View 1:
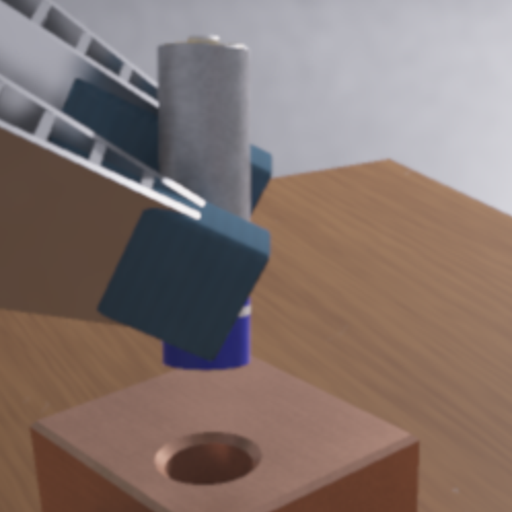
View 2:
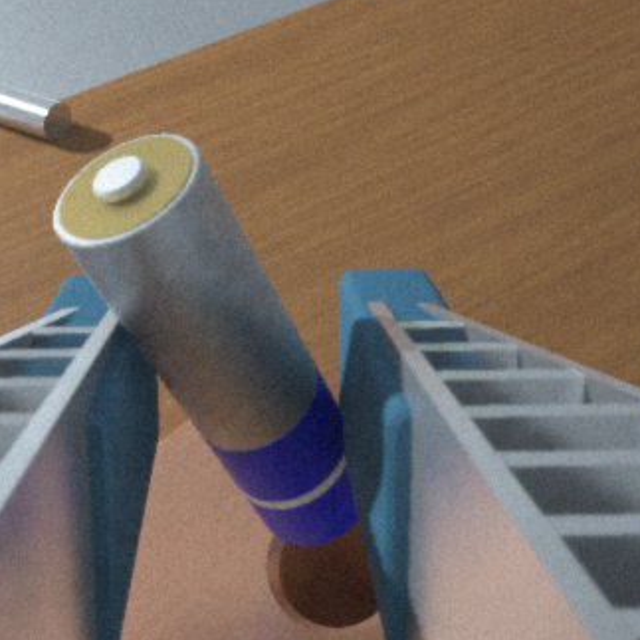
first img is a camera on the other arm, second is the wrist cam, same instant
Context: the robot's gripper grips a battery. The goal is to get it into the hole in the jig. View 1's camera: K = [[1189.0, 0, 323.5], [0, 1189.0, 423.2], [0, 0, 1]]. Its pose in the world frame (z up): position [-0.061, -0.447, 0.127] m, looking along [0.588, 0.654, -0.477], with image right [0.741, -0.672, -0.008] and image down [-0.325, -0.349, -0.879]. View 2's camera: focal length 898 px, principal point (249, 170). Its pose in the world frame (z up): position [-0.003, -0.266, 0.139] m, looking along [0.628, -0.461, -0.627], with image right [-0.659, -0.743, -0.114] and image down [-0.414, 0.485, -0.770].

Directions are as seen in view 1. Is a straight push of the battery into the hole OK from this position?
No. Swing the battery's back end 2.9 degrees left and 15.4 degrees to the near side, pivoting on its tip. Move the battery 0.5 mm left and 1.3 mm to the near side. Then push it straight in.
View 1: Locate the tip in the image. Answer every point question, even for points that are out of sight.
(206, 364)
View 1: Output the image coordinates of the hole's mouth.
(208, 457)
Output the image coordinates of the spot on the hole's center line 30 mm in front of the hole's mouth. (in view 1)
(198, 293)
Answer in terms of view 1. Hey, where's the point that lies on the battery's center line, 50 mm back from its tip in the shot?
(203, 46)
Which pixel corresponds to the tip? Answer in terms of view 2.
(315, 489)
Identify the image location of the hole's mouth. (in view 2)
(335, 563)
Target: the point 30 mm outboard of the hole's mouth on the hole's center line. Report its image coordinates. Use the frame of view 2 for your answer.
(320, 426)
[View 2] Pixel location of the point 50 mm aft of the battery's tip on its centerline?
(123, 184)
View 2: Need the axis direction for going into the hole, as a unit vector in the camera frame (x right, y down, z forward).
[0.11, 0.77, 0.63]
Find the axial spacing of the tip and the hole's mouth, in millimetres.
16.9 mm
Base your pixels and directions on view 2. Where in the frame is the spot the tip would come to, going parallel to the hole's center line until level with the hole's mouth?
(324, 560)
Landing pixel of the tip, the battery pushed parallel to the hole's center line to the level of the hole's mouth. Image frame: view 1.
(211, 453)
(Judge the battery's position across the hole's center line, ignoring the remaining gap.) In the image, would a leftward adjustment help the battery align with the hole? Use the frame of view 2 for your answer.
No
